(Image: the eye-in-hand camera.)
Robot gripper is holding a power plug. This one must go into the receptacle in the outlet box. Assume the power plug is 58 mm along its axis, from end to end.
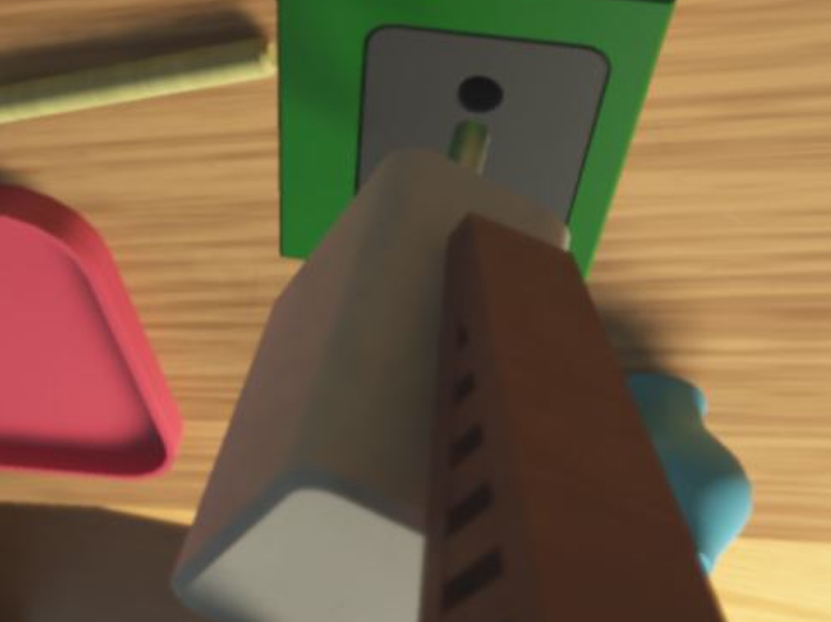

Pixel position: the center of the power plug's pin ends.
(435, 174)
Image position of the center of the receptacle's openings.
(469, 148)
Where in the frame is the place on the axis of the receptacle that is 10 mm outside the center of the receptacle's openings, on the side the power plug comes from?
(463, 200)
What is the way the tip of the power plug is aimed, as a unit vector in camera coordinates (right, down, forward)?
[0.28, -0.74, 0.61]
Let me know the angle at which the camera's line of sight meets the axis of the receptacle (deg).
43°
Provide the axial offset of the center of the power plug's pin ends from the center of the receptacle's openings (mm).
8.6 mm
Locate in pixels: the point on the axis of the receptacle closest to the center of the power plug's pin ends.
(464, 192)
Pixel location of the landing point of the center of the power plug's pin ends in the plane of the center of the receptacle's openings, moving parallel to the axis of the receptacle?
(441, 130)
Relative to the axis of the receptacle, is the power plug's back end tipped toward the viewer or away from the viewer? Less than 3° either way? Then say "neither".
neither
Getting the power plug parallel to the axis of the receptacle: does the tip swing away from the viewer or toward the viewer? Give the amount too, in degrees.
Away, 1°
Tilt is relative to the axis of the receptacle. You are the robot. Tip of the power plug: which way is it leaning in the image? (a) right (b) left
a
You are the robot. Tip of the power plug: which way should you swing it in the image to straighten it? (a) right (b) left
b
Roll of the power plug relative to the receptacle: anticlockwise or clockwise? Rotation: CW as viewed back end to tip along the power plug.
Clockwise
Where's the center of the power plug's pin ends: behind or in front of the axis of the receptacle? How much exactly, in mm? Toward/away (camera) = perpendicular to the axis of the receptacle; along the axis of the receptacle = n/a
In front, 2.7 mm
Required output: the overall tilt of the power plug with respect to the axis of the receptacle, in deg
5°
